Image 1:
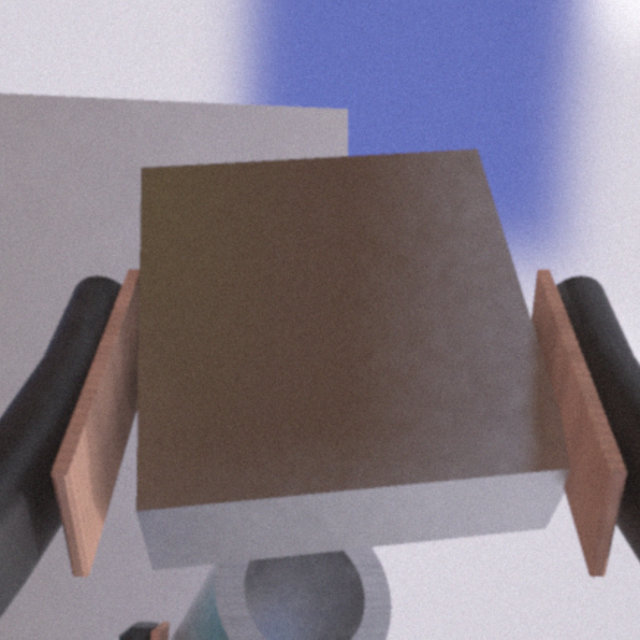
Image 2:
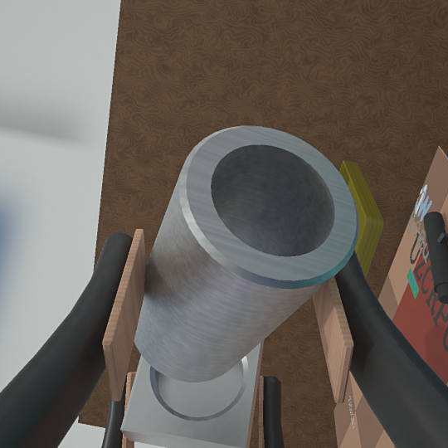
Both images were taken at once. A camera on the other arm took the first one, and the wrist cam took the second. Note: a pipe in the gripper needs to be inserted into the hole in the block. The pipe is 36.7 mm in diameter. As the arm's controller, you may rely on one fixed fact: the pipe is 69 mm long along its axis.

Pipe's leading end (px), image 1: (305, 591)
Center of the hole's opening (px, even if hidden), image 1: (324, 366)
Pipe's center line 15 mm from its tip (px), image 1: (283, 619)
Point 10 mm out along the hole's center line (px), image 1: (322, 401)
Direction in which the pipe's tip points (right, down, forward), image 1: [0.33, -0.65, -0.68]
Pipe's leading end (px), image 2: (191, 320)
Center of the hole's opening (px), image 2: (199, 370)
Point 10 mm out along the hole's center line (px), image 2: (198, 361)
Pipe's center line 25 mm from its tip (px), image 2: (213, 287)
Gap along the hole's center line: 6.83 cm
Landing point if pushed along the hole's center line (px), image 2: (200, 391)
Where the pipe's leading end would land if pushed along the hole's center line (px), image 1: (314, 419)
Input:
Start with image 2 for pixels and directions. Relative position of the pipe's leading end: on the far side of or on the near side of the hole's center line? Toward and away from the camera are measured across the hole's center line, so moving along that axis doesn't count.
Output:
Near side
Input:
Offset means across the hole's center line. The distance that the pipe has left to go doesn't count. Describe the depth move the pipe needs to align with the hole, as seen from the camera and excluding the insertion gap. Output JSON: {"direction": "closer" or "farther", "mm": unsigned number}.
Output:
{"direction": "farther", "mm": 8.9}
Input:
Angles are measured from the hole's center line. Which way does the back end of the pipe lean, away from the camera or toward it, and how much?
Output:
Toward the camera, 7 degrees.
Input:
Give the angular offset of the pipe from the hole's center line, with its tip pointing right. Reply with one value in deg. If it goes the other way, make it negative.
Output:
-16
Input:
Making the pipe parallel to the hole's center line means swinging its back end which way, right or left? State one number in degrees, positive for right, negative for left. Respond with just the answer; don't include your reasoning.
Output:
-16
